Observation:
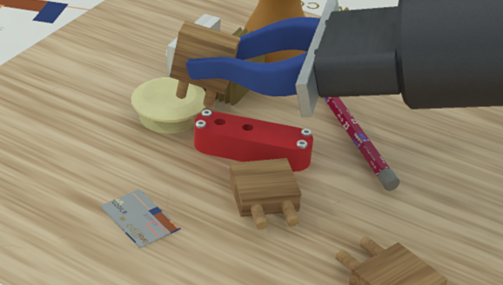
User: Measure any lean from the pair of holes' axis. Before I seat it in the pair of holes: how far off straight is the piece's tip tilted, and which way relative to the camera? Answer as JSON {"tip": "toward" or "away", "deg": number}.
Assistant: {"tip": "away", "deg": 4}
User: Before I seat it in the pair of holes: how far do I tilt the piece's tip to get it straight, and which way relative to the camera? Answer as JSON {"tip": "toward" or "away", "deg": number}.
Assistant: {"tip": "toward", "deg": 4}
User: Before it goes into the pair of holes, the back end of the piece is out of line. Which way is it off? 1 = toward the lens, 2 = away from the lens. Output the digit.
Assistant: 1
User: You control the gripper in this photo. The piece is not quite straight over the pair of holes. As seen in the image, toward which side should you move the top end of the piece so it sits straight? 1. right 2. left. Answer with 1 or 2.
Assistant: 2
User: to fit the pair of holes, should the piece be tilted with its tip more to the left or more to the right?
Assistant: right
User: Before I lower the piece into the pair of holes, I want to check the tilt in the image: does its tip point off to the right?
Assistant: No
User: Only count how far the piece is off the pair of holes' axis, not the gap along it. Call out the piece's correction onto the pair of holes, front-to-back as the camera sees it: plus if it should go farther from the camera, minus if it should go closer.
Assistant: -7.3 mm
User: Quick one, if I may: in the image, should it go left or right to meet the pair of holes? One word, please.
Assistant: right
